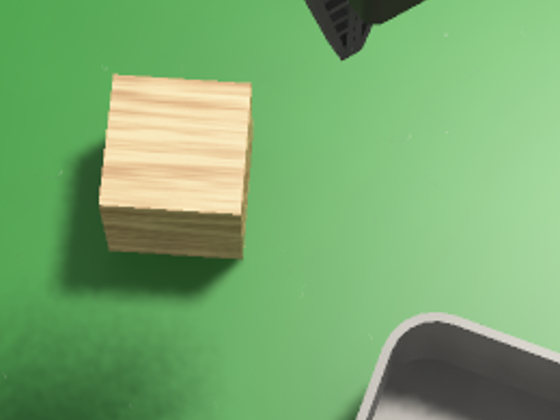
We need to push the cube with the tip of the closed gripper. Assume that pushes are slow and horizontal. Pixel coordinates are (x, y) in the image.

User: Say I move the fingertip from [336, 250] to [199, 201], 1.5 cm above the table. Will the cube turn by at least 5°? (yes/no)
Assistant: yes

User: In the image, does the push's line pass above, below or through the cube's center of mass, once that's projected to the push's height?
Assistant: Below it

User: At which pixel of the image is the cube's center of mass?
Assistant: [179, 168]

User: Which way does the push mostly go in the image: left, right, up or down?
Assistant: left
